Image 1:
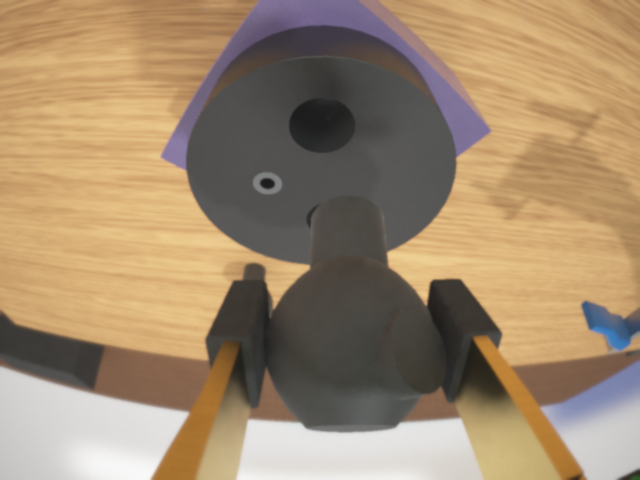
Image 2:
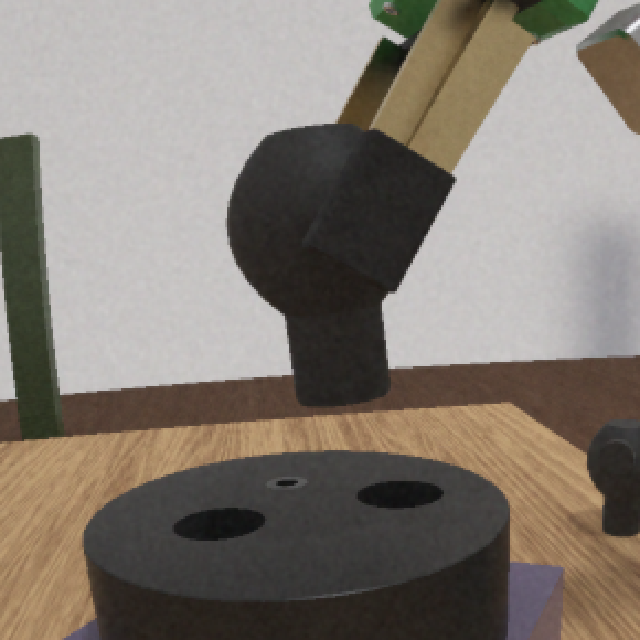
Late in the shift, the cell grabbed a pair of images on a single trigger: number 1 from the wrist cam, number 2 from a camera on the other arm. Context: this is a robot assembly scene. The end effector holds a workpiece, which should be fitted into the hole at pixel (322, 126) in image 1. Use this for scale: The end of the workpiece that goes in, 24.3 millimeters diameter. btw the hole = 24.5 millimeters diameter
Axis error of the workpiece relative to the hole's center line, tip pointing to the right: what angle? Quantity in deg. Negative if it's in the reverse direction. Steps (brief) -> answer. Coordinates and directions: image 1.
Tip at [347, 218]
50 mm back along its center line: [350, 366]
If it were straight, that would be at [355, 362]
The difference has a component of 4.1 px to the left
At about 3.8 px/mm, that's 4.1 / 3.8 = 1.1 mm
Its rear end leans asin(1.1 / 50) = 1° that way, so its tip points to the right
Answer: 1

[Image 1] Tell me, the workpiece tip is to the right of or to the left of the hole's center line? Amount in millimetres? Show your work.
Tip at [347, 218], hole at [322, 126]
Gap along the axis ≈ 30.8 mm
Pushed straight in, it lands at [343, 161]
Its miss has a component of 20.0 px to the right
Scale that way ≈ 2.63 px/mm
Offset = 20.0 / 2.63 = 7.6 mm
Answer: 7.6 mm right

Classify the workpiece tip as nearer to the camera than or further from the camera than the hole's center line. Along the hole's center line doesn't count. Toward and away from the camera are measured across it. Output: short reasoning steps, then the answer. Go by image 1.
Image 1: tip at [347, 218], hole at [322, 126]
Image 2: tip at [344, 396], hole at [399, 493]
Let g be the gap along the axis, d the offset away from image 1's camera, and s the offset to the right in image 1
s ≈ 7.6 mm
In image 1 it looks 30.5 mm out along the axis: 0.54 g + 0.84 d - 0.04 s = 30.5
In image 2 it looks 25.2 mm out along the axis: 0.95 g - 0.11 d - 0.3 s = 25.2
Solving: g = 30.9 mm, d = 16.8 mm
Answer: Further

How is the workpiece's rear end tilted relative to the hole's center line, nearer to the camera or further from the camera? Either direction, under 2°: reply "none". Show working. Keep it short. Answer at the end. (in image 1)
Tip at [347, 218]
50 mm back along its center line: [350, 366]
If it were straight, that would be at [355, 362]
The difference has a component of 4.7 px further from the camera
At about 1.26 px/mm, that's 4.7 / 1.26 = 3.7 mm
Its rear end leans asin(3.7 / 50) = 4° that way, so its tip points nearer to the camera
Answer: Further
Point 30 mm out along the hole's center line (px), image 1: [322, 180]
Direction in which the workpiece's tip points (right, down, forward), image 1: [0.02, -0.82, 0.58]
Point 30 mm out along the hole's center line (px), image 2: [395, 388]
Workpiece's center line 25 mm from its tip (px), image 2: [331, 298]
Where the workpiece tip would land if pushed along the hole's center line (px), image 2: [350, 510]

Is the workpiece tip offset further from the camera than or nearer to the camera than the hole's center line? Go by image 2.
Nearer

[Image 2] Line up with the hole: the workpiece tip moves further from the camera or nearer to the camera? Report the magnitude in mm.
12.5 mm further
